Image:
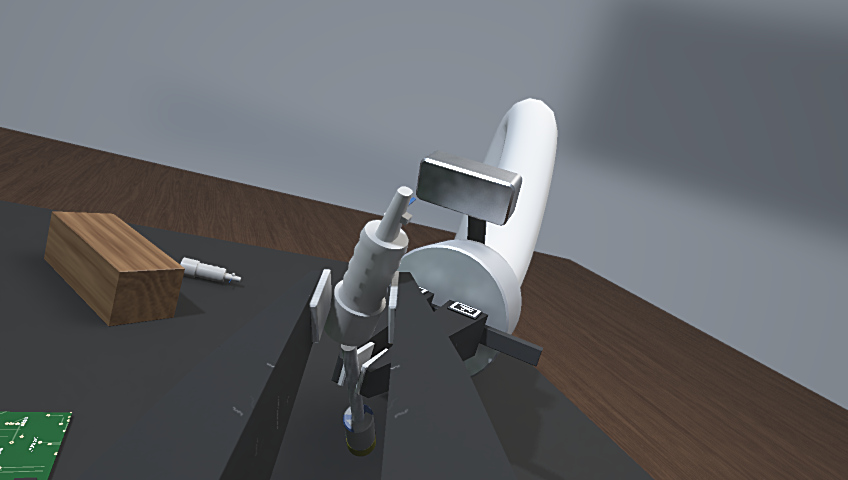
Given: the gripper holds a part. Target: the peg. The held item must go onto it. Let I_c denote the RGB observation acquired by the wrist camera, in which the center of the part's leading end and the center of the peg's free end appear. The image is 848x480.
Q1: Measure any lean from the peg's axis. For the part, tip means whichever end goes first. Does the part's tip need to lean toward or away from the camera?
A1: It needs to lean away from the camera.
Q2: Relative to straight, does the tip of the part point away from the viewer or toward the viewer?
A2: toward
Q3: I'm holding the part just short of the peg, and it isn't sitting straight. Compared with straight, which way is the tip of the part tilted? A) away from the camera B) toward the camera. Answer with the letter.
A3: B
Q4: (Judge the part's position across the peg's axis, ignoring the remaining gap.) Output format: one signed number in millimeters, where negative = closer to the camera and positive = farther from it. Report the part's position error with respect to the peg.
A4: -1
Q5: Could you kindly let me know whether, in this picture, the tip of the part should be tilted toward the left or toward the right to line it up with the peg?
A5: The tip should be tilted toward the right.
